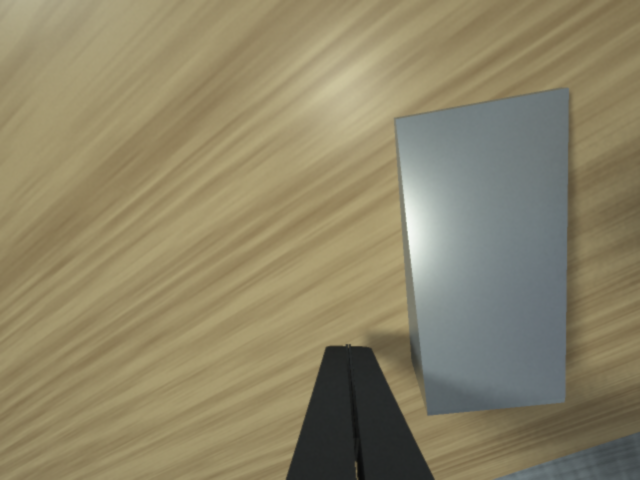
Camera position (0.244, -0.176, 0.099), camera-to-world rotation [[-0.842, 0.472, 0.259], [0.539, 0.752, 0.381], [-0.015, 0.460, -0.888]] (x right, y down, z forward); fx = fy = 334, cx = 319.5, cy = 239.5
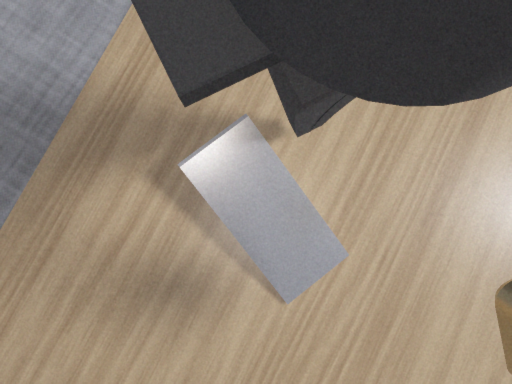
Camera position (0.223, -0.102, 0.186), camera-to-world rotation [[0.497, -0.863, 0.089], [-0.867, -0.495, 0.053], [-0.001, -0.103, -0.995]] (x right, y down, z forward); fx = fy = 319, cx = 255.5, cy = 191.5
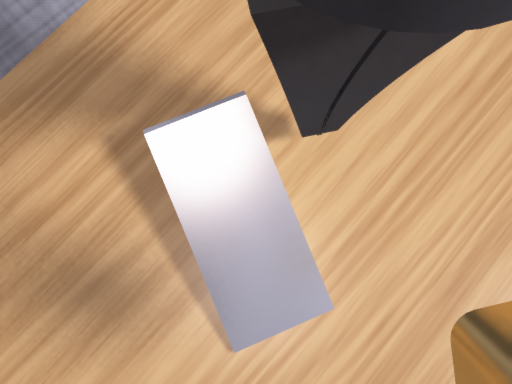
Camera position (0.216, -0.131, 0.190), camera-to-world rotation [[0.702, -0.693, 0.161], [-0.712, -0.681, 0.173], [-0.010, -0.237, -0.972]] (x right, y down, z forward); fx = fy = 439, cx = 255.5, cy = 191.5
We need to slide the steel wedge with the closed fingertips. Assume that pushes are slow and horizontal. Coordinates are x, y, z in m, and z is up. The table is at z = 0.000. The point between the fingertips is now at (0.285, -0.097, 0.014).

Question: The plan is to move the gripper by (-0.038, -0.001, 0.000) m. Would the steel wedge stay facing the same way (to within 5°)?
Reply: No
